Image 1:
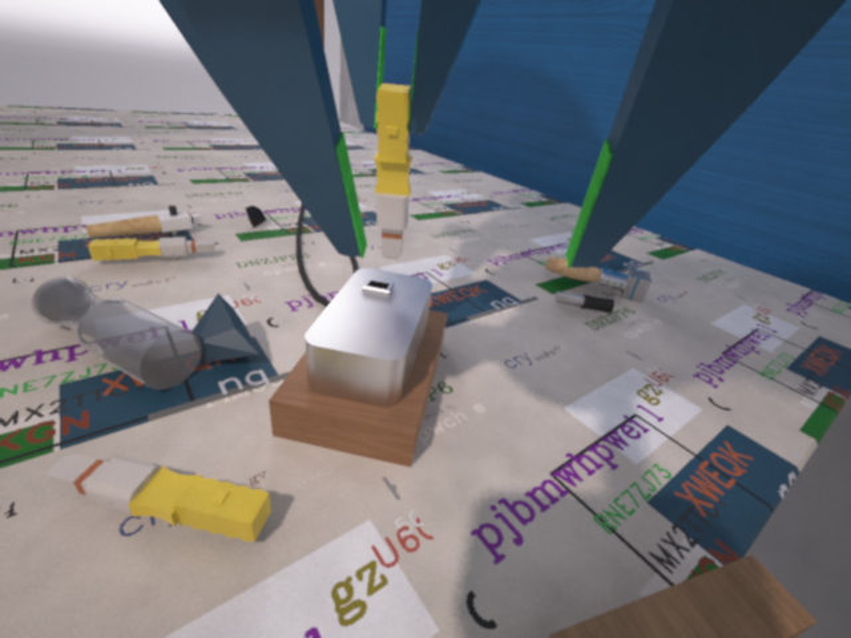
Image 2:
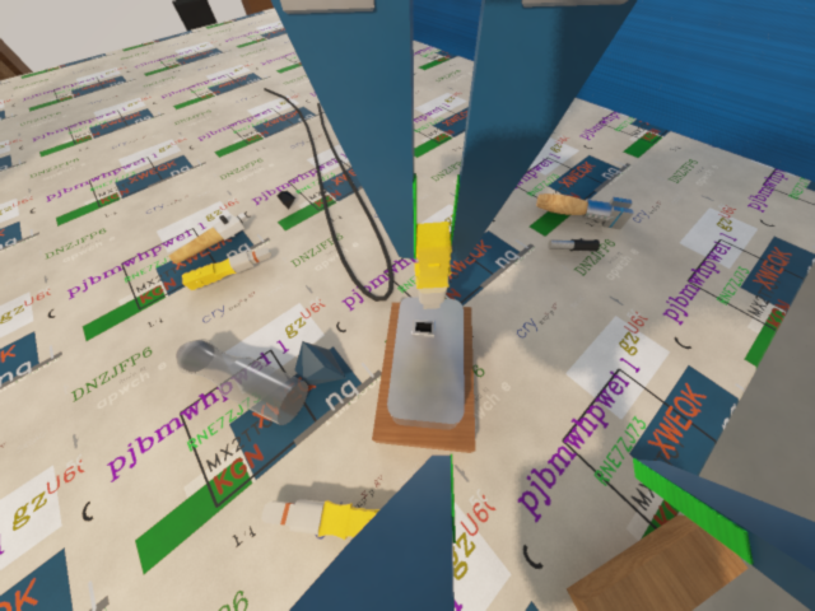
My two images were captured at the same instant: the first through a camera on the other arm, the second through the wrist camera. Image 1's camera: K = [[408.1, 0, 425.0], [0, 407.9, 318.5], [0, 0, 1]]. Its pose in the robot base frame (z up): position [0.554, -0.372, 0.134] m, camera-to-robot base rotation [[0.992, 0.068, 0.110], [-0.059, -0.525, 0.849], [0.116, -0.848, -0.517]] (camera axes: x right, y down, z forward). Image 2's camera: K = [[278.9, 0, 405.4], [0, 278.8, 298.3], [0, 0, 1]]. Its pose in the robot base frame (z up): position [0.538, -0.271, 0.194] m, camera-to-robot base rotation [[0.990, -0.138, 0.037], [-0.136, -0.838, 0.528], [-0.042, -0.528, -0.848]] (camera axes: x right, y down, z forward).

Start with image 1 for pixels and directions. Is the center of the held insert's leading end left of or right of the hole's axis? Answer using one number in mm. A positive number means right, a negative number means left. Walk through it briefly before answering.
Bottom at (392, 256), hole at (378, 284)
Gap along the axis ≈ 11.5 mm
Pushed straight in, it lands at (390, 278)
Its miss has a component of 11.4 px right
Scale that way ≈ 2.11 px/mm
Offset = 11.4 / 2.11 = 5.4 mm
Final answer: +5.4
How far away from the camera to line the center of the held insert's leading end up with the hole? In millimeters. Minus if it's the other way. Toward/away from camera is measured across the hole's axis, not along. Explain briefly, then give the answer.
Image 1: bottom at (392, 256), hole at (378, 284)
Image 2: bottom at (431, 305), hole at (423, 327)
Let g be the gap along the axis, d the offset away from image 1's camera, and s the offset to the right in image 1
s ≈ 5.4 mm
In image 1 it looks 13.5 mm out along the axis: 0.89 g + 0.45 d - 0.01 s = 13.5
In image 2 it looks 12.4 mm out along the axis: 0.44 g + 0.88 d + 0.17 s = 12.4
Solving: g = 11.6 mm, d = 7.3 mm
Final answer: -7.3
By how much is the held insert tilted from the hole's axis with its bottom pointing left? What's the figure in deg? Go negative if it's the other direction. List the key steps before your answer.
Bottom at (392, 256)
50 mm back along its center line: (393, 148)
If it were straight, that would be at (401, 143)
The difference has a component of 7.2 px left
At about 2.53 px/mm, that's 7.2 / 2.53 = 2.8 mm
Its upper end leans asin(2.8 / 50) = 3° that way, so its bottom points right
Final answer: -3
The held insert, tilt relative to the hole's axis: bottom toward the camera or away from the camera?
away
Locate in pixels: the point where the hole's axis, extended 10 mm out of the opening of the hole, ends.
(379, 265)
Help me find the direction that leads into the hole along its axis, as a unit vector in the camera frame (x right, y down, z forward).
[-0.12, 0.85, 0.52]
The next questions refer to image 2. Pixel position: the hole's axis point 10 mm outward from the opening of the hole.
(423, 319)
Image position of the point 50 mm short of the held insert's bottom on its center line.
(432, 264)
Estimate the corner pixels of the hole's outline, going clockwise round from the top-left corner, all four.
(415, 321), (432, 322), (431, 332), (415, 331)
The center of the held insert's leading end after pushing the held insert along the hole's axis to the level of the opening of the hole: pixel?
(430, 315)
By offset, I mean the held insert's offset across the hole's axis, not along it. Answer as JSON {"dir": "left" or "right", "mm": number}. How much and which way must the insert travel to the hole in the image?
{"dir": "left", "mm": 3.7}
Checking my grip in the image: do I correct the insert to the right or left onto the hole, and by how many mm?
Left, 3.7 mm
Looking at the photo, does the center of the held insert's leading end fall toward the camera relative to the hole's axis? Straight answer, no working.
no
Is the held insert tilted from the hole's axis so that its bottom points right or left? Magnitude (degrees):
right, 1 degree
